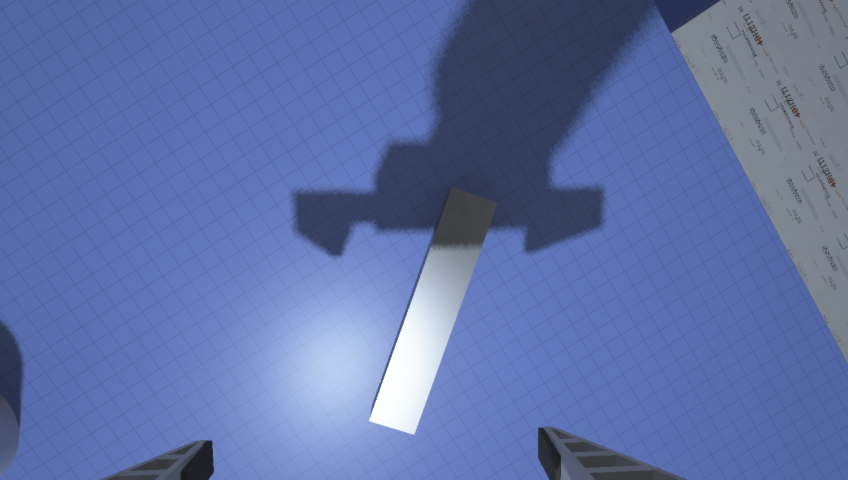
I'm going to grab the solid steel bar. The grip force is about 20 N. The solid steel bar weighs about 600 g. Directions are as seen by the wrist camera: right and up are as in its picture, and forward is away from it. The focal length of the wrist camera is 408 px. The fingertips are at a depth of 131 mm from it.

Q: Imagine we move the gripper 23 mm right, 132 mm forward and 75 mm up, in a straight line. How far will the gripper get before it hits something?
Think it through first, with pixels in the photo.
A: Path of the gripper's tip: [378, 449] to [436, 228]
Height above the table: 124 mm to -13 mm
After 140 mm, a finger hits the table at [518, 245].
Answer: About 140 mm
